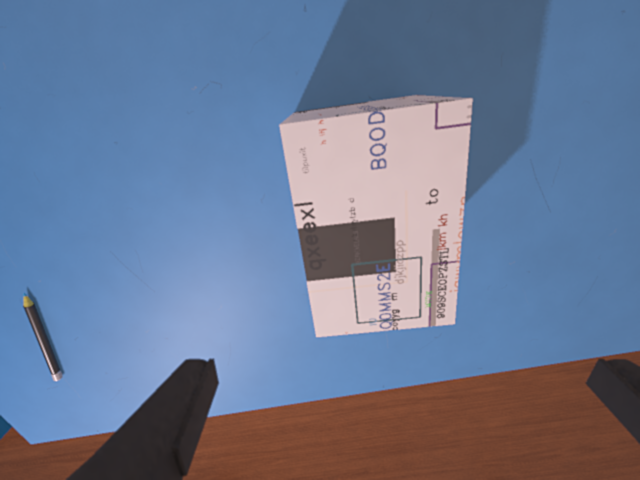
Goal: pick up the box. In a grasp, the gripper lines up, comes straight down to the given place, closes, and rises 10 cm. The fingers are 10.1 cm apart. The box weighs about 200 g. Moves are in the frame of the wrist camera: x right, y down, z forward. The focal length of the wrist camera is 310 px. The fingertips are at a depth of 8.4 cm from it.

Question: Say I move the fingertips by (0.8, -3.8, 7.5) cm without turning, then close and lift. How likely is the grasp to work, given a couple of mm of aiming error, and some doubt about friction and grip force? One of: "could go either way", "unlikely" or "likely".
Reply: likely
